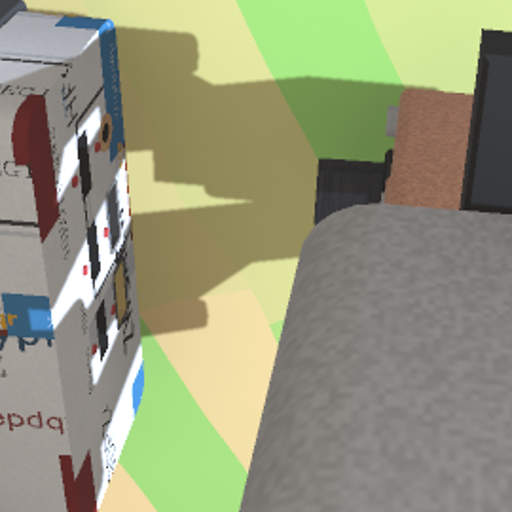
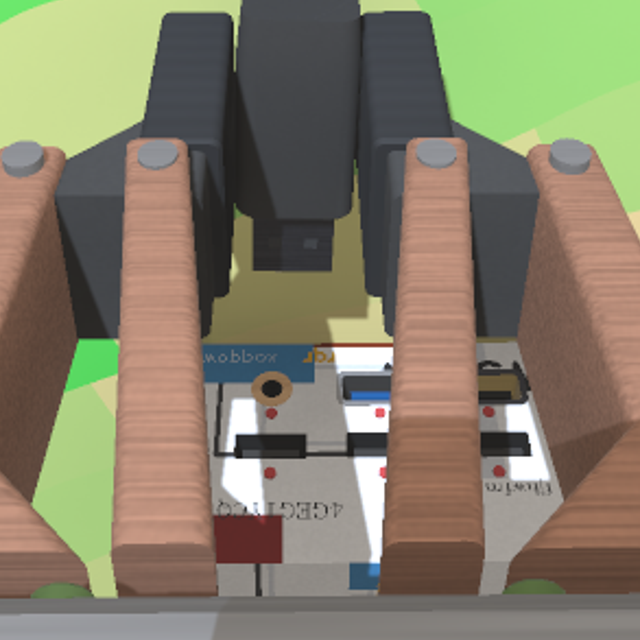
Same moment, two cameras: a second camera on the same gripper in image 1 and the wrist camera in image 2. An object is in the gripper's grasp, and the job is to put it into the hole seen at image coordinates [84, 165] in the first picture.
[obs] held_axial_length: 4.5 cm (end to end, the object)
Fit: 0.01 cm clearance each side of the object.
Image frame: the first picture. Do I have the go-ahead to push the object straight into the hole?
Not yet. Swing the object's rear end 5° towards the camera, pivoting on its tip. Move the object 1.2 mm up in the image and 5.0 mm towards the camera. Then push it straight in.
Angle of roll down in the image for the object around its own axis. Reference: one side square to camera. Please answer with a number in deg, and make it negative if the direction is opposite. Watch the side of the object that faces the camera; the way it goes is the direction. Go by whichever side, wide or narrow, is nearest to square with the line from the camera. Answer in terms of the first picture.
34
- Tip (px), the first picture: (316, 191)
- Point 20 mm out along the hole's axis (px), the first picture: (200, 175)
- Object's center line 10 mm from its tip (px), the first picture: (371, 195)
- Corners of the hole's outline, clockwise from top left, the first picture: (85, 127), (92, 187), (82, 202), (76, 141)
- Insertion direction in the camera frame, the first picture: [-0.99, -0.09, -0.05]
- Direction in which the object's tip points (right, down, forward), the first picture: [-0.99, -0.07, -0.14]
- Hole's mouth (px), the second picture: (270, 445)
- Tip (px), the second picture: (291, 262)
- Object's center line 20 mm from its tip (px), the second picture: (295, 155)
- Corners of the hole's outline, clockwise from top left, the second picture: (234, 433), (306, 433), (307, 458), (233, 458)
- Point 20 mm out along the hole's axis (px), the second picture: (268, 367)
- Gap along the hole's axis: 39.8 mm
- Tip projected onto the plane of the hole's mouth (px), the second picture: (292, 427)
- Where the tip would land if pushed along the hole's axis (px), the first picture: (93, 172)
